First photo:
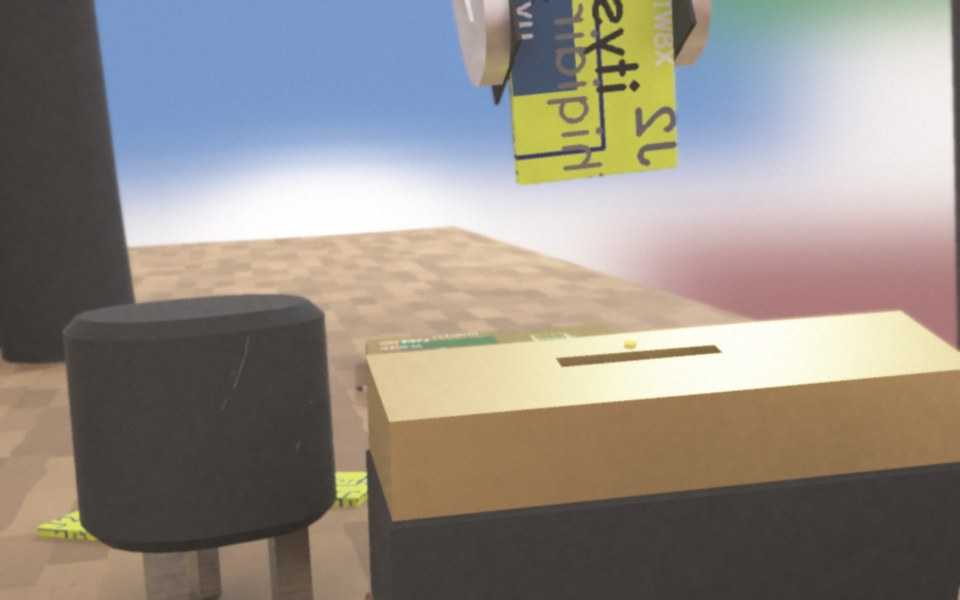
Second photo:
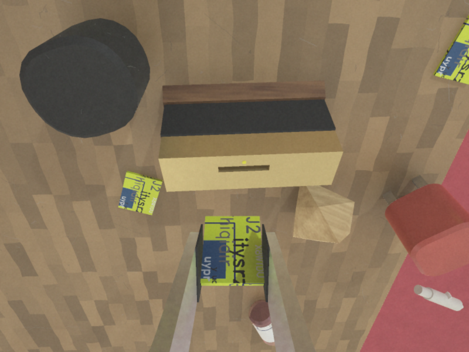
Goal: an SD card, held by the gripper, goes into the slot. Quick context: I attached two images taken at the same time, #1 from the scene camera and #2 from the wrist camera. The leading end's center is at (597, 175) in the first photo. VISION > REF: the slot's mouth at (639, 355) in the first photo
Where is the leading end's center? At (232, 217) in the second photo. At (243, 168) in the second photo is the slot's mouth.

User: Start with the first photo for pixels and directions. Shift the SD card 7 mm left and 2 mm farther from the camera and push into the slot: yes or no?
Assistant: No. That move goes the wrong way. Tilt the SD card's back end 4.2° right and 3.3° closer to the camera, pivoting on its leading end. Move the SD card 7 mm right and 2 mm farther from the camera. Then guide it straight in.

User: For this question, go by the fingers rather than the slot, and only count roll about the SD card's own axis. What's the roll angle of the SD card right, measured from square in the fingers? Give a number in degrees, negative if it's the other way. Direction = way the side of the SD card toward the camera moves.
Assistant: 0.0
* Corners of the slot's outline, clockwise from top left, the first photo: (555, 357), (714, 344), (724, 353), (561, 367)
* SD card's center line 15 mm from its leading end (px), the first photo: (591, 72)
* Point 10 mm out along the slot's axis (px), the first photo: (641, 294)
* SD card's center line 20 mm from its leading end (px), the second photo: (232, 256)
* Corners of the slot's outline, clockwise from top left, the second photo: (218, 167), (269, 164), (269, 170), (218, 172)
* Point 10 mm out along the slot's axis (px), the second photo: (245, 183)
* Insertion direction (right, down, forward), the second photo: [-0.05, -0.76, 0.65]
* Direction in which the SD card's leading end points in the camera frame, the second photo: [0.00, -0.71, 0.71]
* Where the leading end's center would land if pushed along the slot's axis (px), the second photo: (229, 169)
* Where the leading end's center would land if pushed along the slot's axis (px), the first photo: (593, 359)

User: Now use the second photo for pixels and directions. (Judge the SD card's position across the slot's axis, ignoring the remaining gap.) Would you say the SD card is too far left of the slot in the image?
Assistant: Yes

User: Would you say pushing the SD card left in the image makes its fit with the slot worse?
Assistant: Yes
